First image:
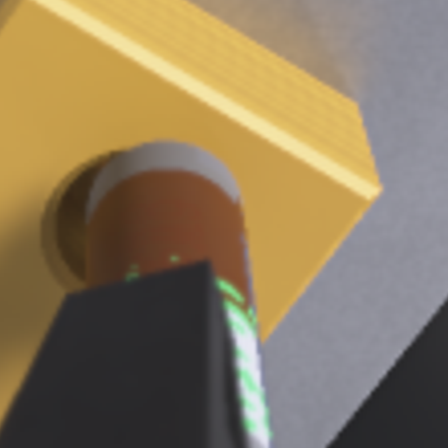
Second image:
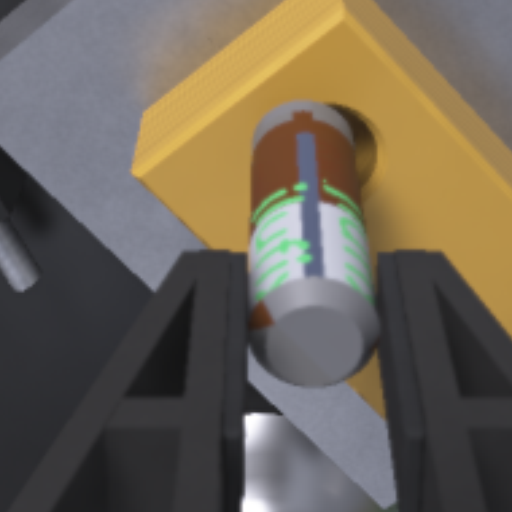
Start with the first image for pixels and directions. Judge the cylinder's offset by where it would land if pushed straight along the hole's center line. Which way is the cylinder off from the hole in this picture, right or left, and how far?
Right, 2 mm
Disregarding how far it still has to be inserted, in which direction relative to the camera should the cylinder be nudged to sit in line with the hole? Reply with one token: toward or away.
away
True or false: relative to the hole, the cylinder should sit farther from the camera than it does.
True
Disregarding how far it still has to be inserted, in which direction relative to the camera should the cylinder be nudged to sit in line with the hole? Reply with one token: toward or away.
away
